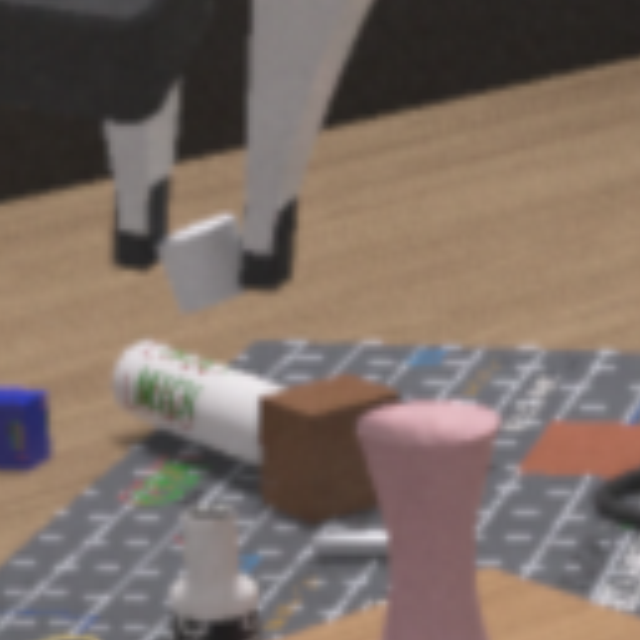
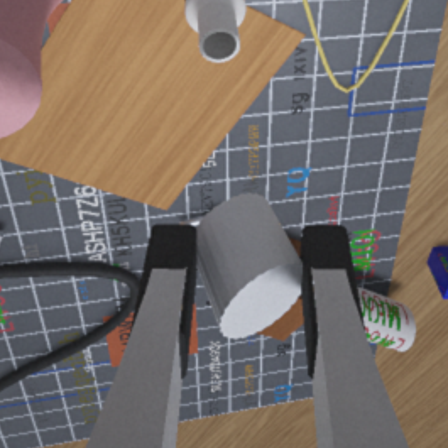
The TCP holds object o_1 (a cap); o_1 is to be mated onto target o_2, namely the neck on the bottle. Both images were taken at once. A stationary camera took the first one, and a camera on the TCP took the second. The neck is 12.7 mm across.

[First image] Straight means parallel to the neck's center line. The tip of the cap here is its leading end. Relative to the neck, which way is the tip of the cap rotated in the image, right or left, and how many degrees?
Right, 17 degrees
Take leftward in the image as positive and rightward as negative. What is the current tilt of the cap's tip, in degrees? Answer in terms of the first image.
-17°
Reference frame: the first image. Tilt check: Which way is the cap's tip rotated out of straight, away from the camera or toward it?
The tip is rotated 8° toward the camera.
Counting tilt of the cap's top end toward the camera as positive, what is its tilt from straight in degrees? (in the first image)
-8°
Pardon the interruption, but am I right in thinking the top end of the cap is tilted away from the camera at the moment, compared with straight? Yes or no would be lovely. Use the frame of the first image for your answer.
Yes
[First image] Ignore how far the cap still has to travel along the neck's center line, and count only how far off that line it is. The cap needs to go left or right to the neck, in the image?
Left
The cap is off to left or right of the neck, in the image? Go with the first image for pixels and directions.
Right
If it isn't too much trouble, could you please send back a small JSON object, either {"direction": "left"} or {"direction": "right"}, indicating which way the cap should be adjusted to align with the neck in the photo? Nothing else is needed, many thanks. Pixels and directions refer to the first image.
{"direction": "left"}
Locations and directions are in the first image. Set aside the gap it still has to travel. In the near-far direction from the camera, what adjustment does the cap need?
Move it nearer the camera.
